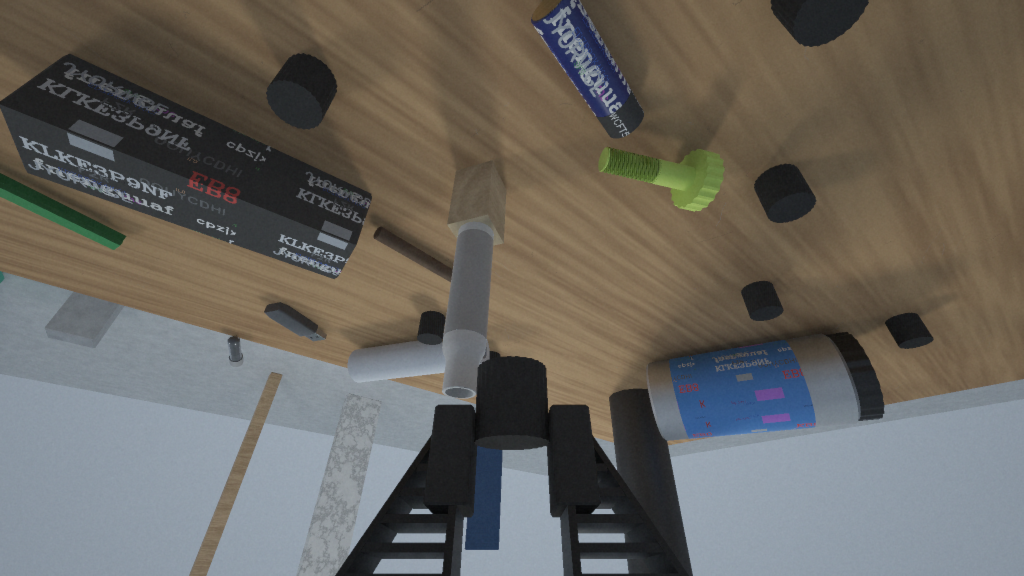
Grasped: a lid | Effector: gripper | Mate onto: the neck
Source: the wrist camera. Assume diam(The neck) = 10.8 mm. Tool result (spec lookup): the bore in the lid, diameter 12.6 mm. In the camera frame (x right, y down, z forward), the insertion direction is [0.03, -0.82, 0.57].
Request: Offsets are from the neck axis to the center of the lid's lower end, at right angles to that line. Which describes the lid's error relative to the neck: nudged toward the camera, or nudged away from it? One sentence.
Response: It's nudged toward the camera.
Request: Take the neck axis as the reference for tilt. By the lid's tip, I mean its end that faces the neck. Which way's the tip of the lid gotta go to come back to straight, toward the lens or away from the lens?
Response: Away
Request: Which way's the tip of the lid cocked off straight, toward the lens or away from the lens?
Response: Toward
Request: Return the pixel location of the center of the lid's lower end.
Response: (511, 369)
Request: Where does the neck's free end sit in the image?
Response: (459, 393)
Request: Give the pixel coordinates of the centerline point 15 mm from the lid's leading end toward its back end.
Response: (511, 429)
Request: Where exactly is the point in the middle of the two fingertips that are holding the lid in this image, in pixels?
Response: (512, 416)
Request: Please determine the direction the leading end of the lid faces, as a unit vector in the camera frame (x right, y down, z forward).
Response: [0.00, -0.85, 0.53]
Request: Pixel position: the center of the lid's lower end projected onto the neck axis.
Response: (458, 399)
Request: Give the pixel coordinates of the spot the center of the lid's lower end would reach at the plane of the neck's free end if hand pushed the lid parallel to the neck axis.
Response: (512, 361)
